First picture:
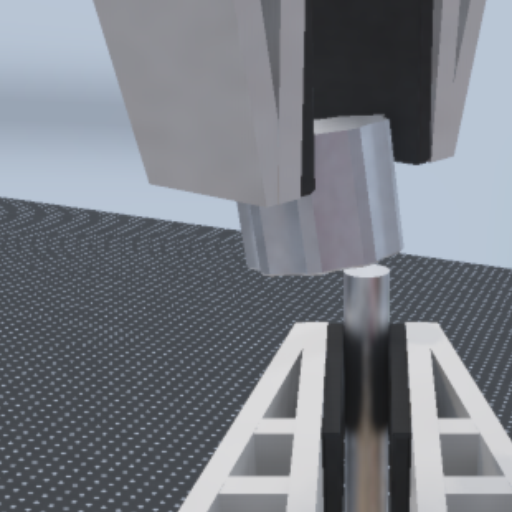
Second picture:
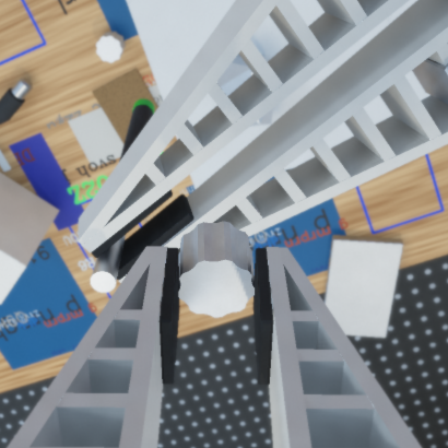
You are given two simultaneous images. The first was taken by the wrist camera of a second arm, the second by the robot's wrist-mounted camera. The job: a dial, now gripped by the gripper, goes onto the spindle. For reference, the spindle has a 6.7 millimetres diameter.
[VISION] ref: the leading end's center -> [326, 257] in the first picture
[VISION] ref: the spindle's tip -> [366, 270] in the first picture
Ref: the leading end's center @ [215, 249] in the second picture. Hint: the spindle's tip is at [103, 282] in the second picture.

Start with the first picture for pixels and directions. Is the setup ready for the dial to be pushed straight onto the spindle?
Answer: Not yet. Swing the dial's rear end 7.1° right and 3.9° towards the camera, pivoting on its leading end. Shift the dial 5 mm right and 35 mm away from the camera. Then guide it straight on.
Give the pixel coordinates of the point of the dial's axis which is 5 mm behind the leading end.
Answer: [320, 212]
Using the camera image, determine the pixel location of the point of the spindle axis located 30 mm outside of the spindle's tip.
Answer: [366, 56]
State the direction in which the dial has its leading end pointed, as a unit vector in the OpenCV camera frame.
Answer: [0.12, 0.94, 0.33]
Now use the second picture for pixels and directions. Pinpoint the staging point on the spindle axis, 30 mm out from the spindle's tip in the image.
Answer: [86, 353]
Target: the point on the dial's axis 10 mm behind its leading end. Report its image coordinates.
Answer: [216, 276]
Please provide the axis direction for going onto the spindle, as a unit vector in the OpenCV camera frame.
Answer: [0.00, -0.57, 0.82]
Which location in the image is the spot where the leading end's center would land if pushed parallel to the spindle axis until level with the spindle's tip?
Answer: [215, 224]
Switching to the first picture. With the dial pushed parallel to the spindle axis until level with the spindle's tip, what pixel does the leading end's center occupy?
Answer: [327, 356]
